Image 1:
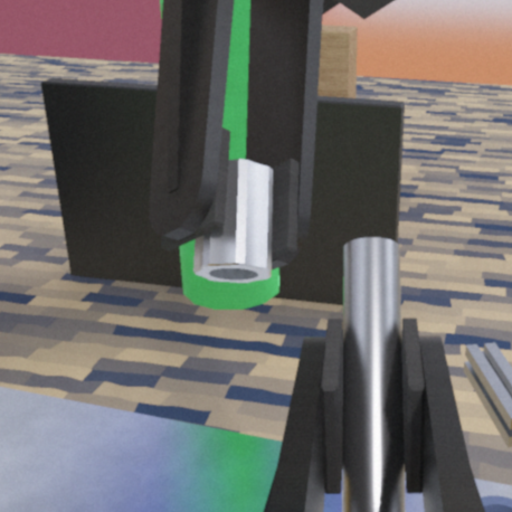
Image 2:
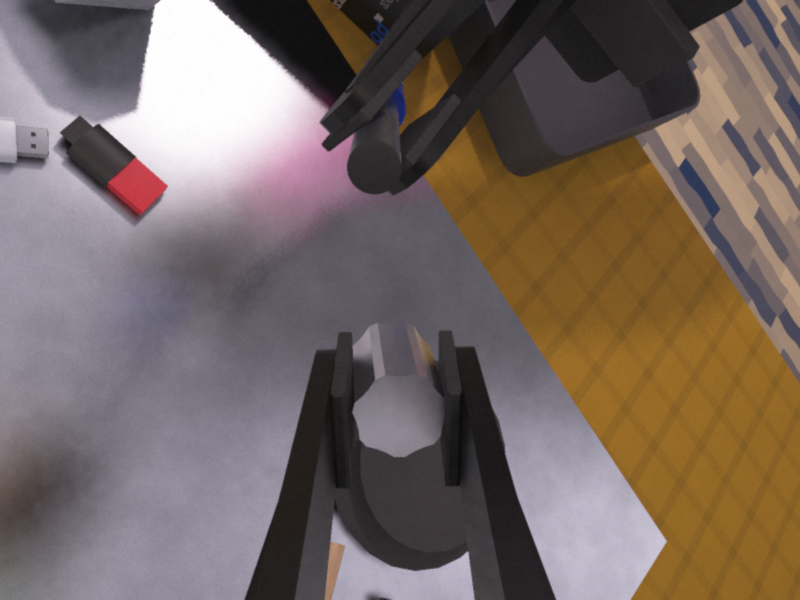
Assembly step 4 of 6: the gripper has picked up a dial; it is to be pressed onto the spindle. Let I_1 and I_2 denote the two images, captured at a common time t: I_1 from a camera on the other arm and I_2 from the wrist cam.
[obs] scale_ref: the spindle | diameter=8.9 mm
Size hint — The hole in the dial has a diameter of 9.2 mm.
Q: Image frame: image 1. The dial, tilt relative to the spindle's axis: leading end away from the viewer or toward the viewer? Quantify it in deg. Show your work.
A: Leading end at (233, 274)
20 mm back along its center line: (236, 174)
If it were straight, that would be at (239, 178)
The difference has a component of 4.7 px toward the viewer
At about 2.37 px/mm, that's 4.7 / 2.37 = 2.0 mm
Its tail end leans asin(2.0 / 20) = 6° that way, so its leading end points away from the viewer
Final answer: away, 6 deg
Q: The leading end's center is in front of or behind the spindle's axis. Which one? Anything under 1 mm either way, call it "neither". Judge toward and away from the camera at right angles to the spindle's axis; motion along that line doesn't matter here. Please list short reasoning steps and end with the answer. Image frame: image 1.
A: Image 1: leading end at (233, 274), spindle at (371, 248)
Image 2: leading end at (390, 357), spindle at (374, 167)
Let g be the gap along the axis, d the offset away from image 1's camera, and s the offset to the right in image 1
s ≈ -23.5 mm
In image 1 it looks -4.7 mm out along the axis: 0.93 g - 0.37 d - 0.04 s = -4.7
In image 2 it looks 33.0 mm out along the axis: 0.24 g + 0.8 d - 0.55 s = 33.0
Solving: g = 3.5 mm, d = 24.0 mm
Final answer: behind
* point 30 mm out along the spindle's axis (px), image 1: (370, 86)
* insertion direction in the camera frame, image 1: [0.00, 0.94, -0.34]
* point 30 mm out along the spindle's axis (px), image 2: (369, 227)
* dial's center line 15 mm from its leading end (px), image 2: (397, 399)
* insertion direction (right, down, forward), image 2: [-0.01, -0.42, 0.91]
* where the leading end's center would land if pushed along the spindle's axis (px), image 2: (390, 348)
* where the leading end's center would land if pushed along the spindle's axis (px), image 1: (232, 291)
